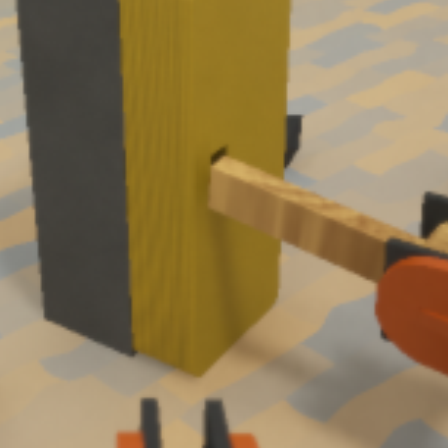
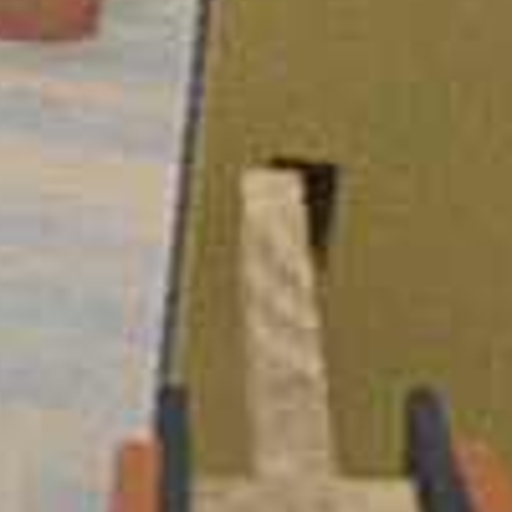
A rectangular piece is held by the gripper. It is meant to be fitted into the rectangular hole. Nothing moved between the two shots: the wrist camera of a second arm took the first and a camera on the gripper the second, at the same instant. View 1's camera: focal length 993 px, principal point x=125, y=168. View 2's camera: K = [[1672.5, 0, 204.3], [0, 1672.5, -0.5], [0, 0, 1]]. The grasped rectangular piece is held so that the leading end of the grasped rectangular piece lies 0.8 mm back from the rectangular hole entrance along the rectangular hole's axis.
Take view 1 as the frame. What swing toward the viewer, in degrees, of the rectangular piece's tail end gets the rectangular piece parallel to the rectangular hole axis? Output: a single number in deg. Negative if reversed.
+4.3
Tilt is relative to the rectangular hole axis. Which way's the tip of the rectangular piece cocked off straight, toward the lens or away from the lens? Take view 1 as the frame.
Toward
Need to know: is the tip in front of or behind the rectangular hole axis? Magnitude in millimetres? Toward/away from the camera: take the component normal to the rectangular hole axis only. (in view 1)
2.3 mm in front
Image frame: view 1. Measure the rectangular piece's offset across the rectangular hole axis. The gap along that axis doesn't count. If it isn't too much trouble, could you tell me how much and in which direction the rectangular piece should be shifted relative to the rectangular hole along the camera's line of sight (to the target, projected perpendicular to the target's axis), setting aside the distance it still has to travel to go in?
2.3 mm away from the camera
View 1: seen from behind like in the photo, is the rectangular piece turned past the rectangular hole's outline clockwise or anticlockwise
anticlockwise
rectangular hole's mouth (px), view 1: x=219, y=174
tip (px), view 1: x=215, y=180
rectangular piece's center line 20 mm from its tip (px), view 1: x=301, y=218
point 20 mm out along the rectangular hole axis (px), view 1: x=305, y=200
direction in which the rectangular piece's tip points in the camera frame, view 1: [-0.80, -0.36, 0.48]
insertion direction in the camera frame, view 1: [-0.80, -0.25, 0.54]
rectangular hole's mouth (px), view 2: x=298, y=219
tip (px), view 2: x=269, y=219
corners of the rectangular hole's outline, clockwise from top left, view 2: x=270, y=156, x=341, y=163, x=325, y=280, x=255, y=274
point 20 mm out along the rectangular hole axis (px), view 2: x=314, y=316
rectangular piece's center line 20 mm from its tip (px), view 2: x=279, y=346
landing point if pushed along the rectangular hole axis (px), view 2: x=269, y=216
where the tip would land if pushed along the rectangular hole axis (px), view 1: x=212, y=179
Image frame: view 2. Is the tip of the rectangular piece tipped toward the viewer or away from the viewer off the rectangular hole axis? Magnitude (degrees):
7.3° toward
